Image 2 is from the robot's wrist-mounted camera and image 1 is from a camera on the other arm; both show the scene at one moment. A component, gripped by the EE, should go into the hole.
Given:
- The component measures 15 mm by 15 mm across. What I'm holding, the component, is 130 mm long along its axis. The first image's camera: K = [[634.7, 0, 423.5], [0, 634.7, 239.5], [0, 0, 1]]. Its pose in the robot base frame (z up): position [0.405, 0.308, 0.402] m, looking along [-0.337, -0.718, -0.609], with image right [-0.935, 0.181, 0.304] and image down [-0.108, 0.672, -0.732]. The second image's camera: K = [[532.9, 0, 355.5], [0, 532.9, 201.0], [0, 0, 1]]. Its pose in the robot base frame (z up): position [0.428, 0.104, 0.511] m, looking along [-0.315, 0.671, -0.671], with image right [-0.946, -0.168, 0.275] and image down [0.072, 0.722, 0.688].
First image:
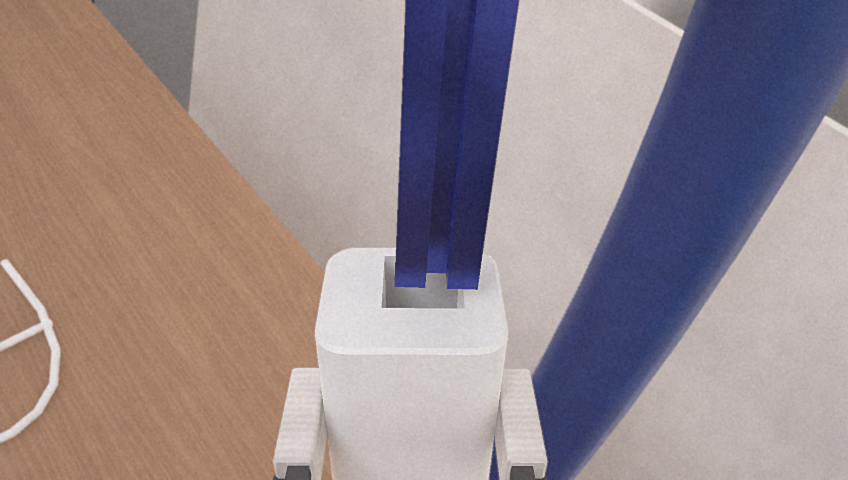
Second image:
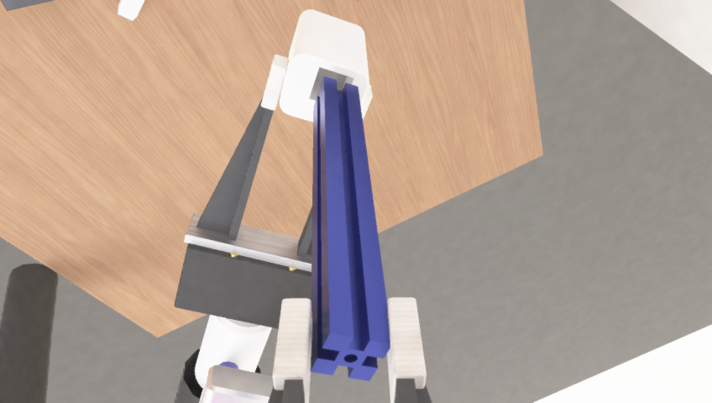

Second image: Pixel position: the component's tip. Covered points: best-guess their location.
(335, 96)

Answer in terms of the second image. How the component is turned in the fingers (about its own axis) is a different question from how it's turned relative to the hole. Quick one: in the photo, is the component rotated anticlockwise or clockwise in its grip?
It's rotated clockwise in its grip.

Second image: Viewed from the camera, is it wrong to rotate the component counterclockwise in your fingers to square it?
No

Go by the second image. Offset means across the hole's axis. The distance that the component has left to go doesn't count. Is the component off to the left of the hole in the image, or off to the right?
It's off to the right.

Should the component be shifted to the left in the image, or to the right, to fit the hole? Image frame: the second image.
It should be shifted to the left.

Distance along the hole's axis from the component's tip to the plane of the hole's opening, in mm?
5.3 mm

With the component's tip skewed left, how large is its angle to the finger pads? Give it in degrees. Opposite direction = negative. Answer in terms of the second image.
2

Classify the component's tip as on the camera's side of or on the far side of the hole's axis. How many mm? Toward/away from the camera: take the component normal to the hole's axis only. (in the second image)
Far side, 1.2 mm

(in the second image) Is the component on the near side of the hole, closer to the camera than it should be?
No

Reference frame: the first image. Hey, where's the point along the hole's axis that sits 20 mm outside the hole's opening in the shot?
(424, 194)

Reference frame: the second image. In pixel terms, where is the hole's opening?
(331, 88)

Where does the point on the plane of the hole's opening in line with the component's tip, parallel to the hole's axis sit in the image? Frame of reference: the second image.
(335, 91)

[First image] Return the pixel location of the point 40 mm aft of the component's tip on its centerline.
(452, 56)

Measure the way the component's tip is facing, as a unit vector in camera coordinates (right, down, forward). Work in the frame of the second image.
[-0.06, -0.62, 0.78]

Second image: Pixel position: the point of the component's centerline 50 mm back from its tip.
(339, 163)

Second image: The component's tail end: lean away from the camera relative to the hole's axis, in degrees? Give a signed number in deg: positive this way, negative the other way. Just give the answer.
1

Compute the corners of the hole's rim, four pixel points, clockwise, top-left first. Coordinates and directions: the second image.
(319, 66), (354, 78), (342, 109), (308, 98)

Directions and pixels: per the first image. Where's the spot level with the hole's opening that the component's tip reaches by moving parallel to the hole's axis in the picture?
(434, 283)

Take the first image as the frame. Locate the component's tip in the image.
(435, 261)

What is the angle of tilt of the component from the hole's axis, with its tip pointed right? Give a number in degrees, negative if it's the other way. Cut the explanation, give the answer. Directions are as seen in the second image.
-2

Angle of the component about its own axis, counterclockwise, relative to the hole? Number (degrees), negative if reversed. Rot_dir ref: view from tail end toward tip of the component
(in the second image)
0

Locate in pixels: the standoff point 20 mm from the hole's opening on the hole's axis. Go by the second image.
(330, 110)

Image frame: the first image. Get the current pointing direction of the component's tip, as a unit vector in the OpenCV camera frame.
[-0.06, 0.79, 0.61]

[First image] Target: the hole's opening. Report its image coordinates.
(422, 281)

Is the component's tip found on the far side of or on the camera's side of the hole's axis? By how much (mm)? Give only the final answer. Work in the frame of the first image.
Camera's side, 0.5 mm

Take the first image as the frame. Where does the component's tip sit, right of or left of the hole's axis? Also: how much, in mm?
Right, 2.2 mm

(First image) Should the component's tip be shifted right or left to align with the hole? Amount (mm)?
Left, 2.2 mm
